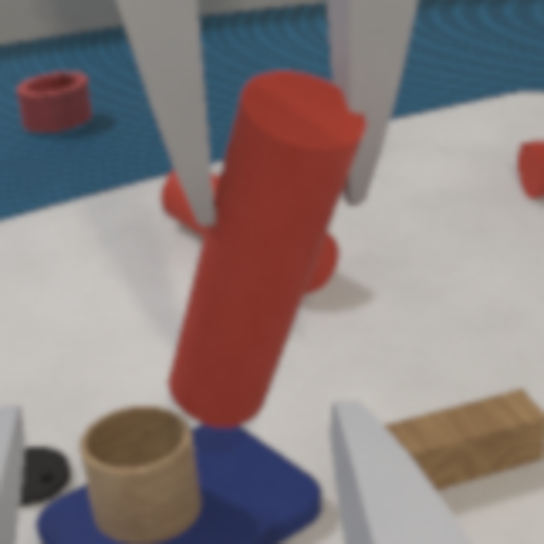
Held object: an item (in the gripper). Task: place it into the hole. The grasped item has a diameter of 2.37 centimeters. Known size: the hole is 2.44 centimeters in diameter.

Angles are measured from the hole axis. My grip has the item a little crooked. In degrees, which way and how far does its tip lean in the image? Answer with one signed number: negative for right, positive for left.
14°
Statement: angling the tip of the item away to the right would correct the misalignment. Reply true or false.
true
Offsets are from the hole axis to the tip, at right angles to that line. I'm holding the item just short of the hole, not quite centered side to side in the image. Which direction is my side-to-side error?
Rightward.
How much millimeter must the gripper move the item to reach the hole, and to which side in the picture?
21.3 mm to the left
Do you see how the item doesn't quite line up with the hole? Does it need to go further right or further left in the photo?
It needs to go further left.
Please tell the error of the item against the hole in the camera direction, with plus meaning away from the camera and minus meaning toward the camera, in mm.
-4.2 mm
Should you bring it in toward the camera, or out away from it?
Out away from it
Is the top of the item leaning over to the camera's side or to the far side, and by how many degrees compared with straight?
To the camera's side, 18 degrees.
